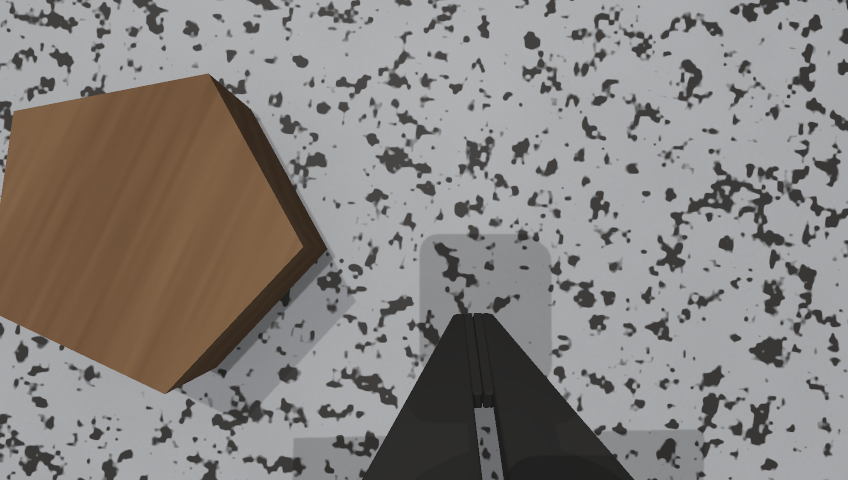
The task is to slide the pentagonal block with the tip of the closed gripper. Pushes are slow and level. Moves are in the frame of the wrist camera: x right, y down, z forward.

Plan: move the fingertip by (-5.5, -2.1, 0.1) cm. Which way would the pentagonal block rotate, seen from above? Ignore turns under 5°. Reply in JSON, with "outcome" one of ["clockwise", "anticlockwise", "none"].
{"outcome": "anticlockwise"}

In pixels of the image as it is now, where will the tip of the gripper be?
(229, 227)

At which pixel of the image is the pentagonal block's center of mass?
(166, 229)

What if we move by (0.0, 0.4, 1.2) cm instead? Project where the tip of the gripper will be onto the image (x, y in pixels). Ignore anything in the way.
(468, 329)

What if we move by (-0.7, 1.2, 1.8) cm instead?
(438, 354)

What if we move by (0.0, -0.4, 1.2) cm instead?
(468, 295)

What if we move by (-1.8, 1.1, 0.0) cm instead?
(394, 368)

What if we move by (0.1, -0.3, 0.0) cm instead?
(476, 305)
